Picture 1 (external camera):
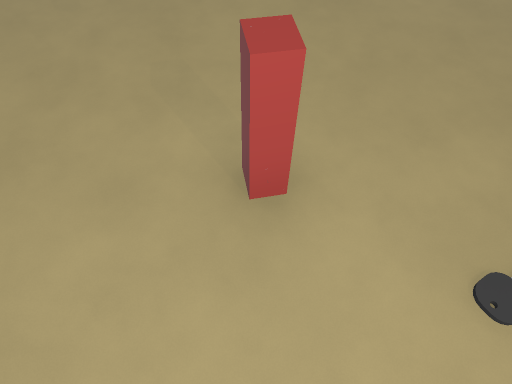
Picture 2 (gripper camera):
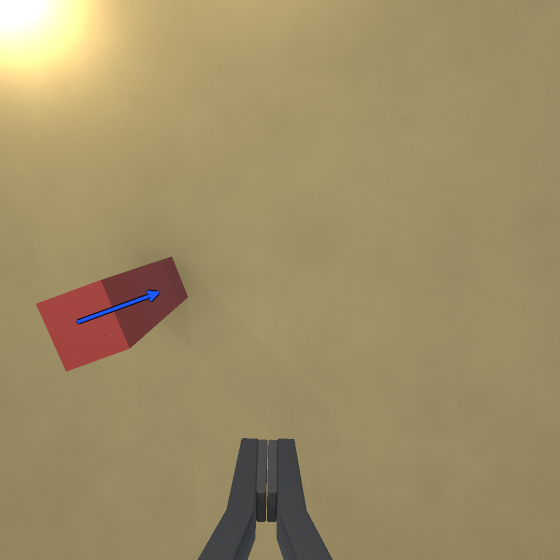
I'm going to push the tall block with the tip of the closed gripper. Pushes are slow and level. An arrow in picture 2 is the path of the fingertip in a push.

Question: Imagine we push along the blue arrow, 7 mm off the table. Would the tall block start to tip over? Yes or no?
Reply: No
